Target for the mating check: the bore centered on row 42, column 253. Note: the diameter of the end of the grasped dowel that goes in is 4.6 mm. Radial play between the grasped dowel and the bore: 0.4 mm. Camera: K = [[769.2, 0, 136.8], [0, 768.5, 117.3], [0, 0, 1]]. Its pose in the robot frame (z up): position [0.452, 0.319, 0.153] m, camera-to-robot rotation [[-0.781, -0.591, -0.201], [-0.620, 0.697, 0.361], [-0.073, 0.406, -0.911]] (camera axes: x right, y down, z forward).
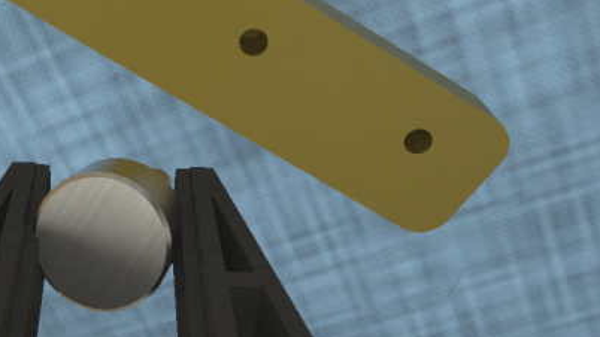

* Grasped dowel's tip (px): [155, 183]
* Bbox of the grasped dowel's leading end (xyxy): [140, 168, 171, 198]
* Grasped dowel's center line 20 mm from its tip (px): [124, 216]
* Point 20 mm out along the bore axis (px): [261, 80]
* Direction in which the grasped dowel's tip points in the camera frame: [0.22, -0.12, 0.97]
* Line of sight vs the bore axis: 19°
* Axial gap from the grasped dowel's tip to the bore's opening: 0.039 m
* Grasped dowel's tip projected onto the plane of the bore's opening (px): [166, 87]
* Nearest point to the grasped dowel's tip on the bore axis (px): [270, 128]
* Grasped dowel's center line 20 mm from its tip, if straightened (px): [147, 260]
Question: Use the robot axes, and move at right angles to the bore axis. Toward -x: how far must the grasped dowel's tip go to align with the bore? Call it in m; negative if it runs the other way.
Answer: 0.007
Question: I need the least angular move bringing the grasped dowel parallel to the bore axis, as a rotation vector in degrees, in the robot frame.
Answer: [-7, -17, 0]
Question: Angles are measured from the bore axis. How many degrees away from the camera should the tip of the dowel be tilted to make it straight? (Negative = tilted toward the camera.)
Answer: -17°
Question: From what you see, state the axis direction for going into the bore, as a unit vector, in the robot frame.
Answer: [0.00, 0.00, -1.00]
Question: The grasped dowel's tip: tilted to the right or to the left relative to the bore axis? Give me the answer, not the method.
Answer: Right
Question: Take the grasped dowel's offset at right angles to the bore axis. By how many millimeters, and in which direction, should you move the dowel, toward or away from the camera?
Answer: 9 mm toward the camera
